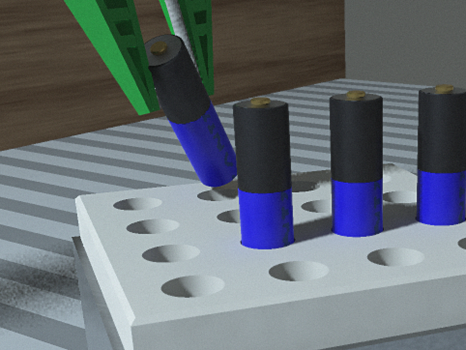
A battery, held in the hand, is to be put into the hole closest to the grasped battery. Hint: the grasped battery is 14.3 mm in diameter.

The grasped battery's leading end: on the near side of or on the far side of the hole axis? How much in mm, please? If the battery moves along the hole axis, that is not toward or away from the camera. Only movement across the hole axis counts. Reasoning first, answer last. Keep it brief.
Bottom at (219, 171), hole at (220, 194)
Gap along the axis ≈ 5.8 mm
Pushed straight in, it lands at (221, 188)
Its miss has a component of 6.2 px to the far side
Scale that way ≈ 0.77 px/mm
Offset = 6.2 / 0.77 = 8.1 mm
Final answer: far side, 8.1 mm
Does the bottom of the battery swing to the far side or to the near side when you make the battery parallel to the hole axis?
near side
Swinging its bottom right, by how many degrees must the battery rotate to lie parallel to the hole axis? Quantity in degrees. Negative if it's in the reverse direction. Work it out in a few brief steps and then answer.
Bottom at (219, 171)
50 mm back along its center line: (159, 50)
If it were straight, that would be at (208, 10)
The difference has a component of 49.4 px left
At about 3.45 px/mm, that's 49.4 / 3.45 = 14.3 mm
Its upper end leans asin(14.3 / 50) = 17° that way, so its bottom points right
Final answer: -17
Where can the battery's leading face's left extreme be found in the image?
(199, 176)
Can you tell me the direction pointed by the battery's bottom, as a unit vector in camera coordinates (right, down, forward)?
[0.21, 0.54, 0.82]
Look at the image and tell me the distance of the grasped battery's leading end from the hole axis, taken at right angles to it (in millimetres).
8.0 mm
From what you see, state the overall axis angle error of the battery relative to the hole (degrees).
35°
